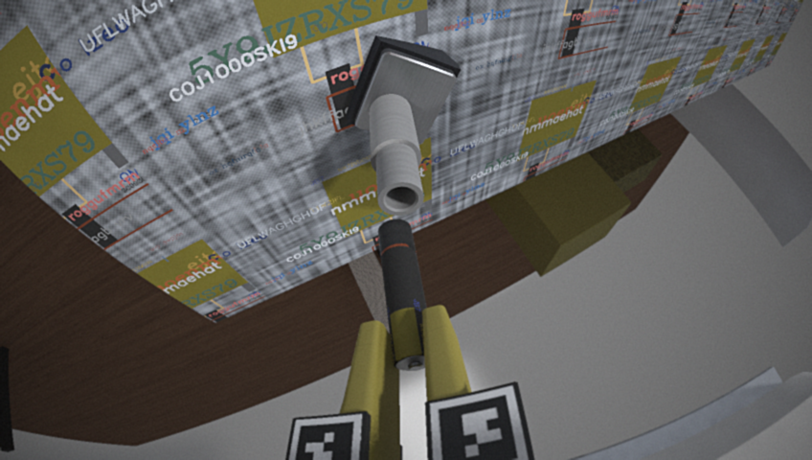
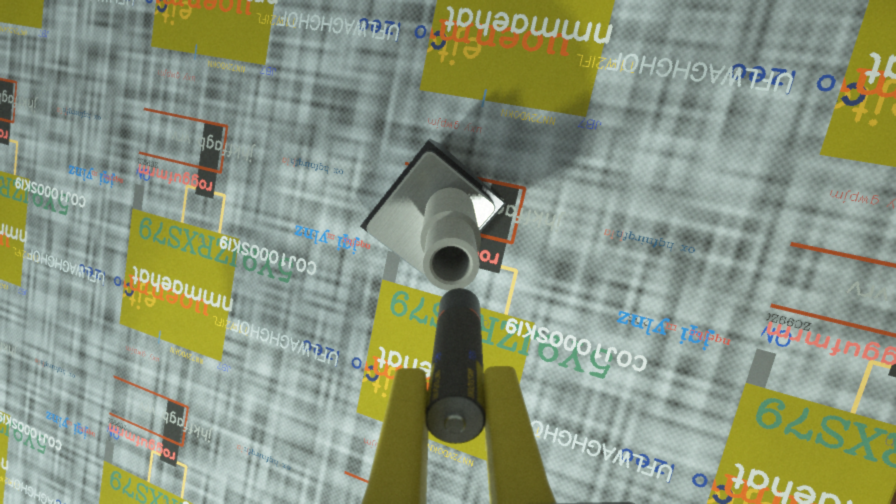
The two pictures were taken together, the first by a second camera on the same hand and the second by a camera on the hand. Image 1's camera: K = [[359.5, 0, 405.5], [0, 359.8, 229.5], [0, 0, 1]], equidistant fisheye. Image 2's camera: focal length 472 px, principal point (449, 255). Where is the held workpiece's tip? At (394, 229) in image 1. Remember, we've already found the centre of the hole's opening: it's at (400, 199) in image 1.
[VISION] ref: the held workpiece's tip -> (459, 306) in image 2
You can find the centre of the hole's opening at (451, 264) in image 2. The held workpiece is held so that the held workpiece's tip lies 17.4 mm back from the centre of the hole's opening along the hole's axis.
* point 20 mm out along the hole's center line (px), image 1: (406, 243)
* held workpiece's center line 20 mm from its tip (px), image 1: (402, 282)
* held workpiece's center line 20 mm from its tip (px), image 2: (458, 346)
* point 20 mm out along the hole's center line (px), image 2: (451, 293)
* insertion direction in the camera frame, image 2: [0.00, -0.33, 0.94]
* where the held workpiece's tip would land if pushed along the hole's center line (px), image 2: (458, 280)
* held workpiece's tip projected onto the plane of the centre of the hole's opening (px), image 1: (390, 192)
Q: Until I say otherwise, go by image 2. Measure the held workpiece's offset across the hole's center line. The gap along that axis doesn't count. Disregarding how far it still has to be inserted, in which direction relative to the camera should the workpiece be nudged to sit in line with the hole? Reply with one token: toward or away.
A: toward
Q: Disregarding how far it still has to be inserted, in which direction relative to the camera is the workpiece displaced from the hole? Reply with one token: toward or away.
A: away
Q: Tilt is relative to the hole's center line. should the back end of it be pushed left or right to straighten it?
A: right
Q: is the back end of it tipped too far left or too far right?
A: left
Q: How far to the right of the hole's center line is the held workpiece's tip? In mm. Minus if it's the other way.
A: 1.9
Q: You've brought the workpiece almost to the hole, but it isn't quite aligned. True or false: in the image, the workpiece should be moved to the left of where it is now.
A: True
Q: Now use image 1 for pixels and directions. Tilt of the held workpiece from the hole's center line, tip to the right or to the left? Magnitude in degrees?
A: left, 2°
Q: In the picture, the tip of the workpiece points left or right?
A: left
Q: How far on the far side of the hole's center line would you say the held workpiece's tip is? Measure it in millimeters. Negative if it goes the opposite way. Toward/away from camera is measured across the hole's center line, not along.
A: -4.2
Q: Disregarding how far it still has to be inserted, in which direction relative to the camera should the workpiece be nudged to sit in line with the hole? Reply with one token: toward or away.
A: away
